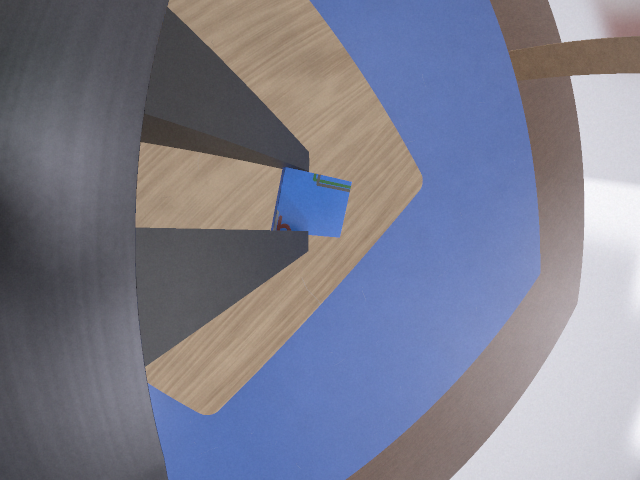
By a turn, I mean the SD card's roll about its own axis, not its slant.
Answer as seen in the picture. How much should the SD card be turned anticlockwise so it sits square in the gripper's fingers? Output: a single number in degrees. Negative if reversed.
14.1
